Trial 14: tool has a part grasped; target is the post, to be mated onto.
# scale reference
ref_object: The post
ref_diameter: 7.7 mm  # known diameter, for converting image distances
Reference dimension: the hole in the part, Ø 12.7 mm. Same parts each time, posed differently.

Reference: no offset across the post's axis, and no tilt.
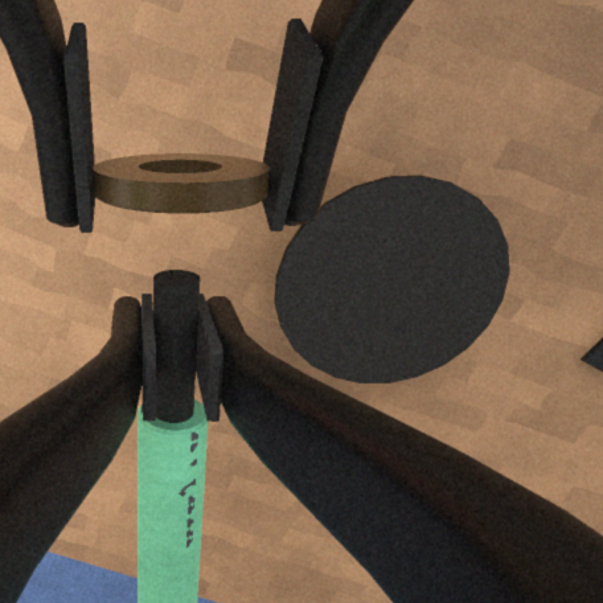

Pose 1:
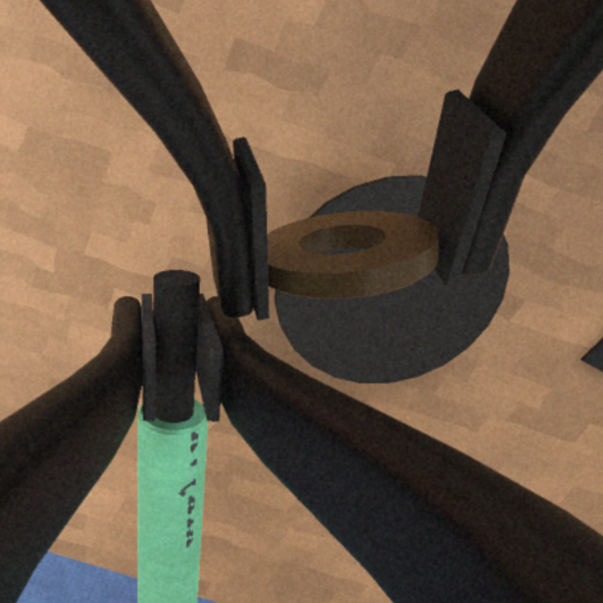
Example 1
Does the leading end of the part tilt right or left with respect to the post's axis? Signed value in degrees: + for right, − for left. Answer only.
11
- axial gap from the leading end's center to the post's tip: 2.8 mm
